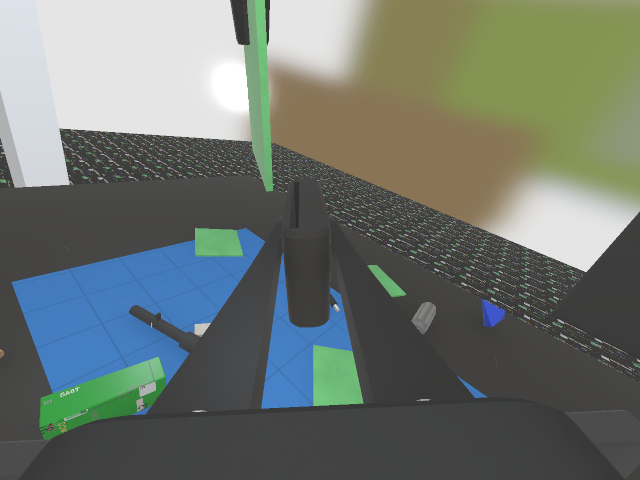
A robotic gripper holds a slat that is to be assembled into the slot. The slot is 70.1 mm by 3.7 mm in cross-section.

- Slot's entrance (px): (295, 199)
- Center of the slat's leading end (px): (261, 166)
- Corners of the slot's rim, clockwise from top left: (293, 181), (299, 181), (298, 228), (289, 228)
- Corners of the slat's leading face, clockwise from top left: (252, 149), (257, 149), (273, 191), (266, 191)
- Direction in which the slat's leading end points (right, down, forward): [-0.04, 0.82, 0.57]
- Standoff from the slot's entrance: 12 mm
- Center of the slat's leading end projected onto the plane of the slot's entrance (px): (263, 187)
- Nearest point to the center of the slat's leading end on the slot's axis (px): (294, 176)
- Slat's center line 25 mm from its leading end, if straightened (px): (255, 120)

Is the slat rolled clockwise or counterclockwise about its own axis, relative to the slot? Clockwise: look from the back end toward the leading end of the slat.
Counterclockwise

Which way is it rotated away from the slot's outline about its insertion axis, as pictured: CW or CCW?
CCW

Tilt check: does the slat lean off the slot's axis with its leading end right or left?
Left

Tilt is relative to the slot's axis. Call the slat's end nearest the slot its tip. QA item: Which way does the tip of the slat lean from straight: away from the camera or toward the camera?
The tip leans 7° away from the camera.

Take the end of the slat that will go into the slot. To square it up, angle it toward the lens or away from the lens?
Toward the lens

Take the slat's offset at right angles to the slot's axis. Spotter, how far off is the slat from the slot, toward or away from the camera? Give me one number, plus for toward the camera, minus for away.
-27 mm
